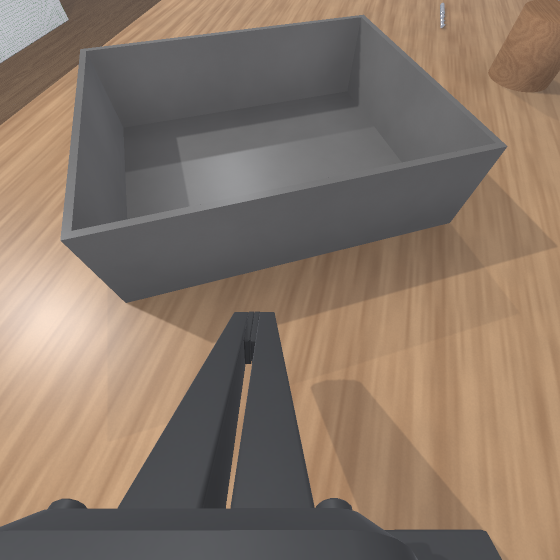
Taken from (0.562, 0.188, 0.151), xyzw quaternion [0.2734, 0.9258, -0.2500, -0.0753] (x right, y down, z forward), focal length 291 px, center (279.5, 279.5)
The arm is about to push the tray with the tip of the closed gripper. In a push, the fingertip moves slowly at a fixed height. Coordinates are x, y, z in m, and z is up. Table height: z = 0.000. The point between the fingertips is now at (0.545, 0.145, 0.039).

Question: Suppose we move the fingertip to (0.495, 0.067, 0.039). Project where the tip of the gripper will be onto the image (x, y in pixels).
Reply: (262, 170)

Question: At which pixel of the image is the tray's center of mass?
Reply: (264, 148)

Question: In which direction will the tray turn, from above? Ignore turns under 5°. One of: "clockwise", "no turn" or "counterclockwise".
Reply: no turn

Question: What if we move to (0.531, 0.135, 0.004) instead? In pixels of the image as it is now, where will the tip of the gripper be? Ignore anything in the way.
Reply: (273, 317)

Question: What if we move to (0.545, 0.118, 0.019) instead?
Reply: (231, 295)

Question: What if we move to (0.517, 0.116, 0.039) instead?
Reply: (274, 245)

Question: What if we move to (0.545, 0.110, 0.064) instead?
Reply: (205, 227)
